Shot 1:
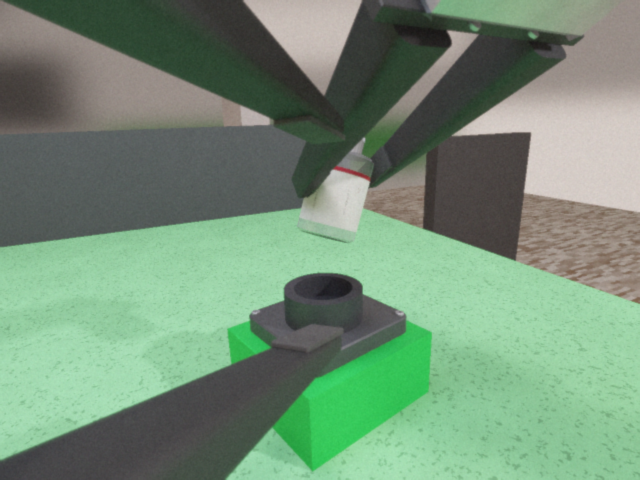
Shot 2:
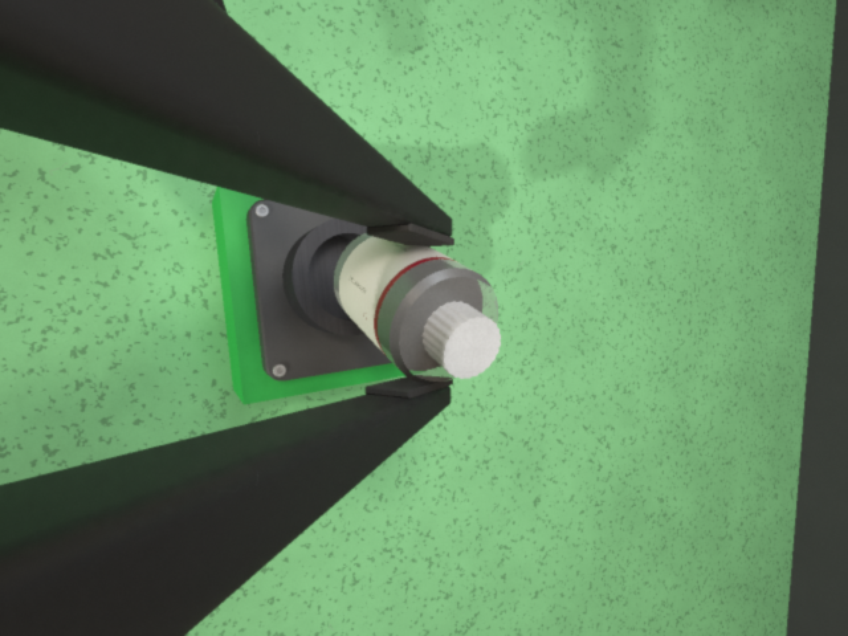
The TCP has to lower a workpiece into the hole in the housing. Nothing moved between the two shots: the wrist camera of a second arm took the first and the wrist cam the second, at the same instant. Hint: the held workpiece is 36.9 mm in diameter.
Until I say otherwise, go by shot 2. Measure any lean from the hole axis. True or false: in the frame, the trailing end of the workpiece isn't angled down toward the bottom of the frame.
False
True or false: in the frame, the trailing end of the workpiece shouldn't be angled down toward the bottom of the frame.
True
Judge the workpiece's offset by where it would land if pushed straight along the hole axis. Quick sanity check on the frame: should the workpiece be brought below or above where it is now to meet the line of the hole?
Above
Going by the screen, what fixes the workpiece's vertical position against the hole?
Bring it higher
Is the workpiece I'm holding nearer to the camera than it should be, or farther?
It's nearer than it should be.
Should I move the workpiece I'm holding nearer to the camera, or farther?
I should move it farther.
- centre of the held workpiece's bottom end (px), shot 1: (324, 236)
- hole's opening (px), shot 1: (323, 287)
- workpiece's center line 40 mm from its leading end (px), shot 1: (340, 174)
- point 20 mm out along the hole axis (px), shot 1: (322, 258)
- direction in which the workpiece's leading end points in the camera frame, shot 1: [-0.25, 0.97, 0.06]
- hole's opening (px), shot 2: (351, 276)
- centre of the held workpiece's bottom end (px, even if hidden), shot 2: (379, 275)
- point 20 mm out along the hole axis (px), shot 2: (367, 273)
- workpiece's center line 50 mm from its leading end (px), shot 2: (445, 327)
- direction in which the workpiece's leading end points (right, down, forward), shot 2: [-0.47, -0.37, 0.80]
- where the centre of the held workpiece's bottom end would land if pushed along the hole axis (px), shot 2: (350, 280)
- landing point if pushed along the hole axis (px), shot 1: (326, 287)
